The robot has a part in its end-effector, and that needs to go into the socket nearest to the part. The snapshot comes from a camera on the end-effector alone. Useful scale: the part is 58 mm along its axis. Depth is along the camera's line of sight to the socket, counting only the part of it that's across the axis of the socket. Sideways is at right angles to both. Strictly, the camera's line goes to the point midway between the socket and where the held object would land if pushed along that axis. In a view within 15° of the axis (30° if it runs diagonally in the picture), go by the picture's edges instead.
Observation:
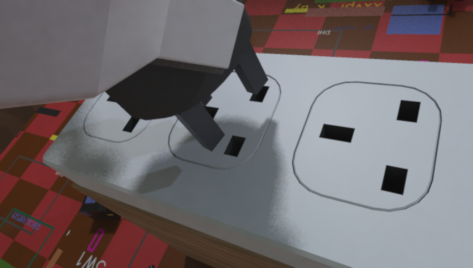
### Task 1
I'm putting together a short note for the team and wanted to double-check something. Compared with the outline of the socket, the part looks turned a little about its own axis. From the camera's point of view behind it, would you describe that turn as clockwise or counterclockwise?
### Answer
Clockwise
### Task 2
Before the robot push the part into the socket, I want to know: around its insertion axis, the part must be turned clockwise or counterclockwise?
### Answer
Counterclockwise
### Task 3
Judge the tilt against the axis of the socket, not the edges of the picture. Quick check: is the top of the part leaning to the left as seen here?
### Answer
Yes.
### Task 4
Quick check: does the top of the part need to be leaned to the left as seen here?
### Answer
No.
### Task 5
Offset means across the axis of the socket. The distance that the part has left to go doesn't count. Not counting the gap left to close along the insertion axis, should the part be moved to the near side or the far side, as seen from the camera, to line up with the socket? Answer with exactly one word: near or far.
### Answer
far
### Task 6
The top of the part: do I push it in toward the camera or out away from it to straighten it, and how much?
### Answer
In toward the camera, 5 degrees
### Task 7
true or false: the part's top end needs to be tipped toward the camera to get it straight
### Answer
true
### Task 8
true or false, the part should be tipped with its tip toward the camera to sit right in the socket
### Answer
false
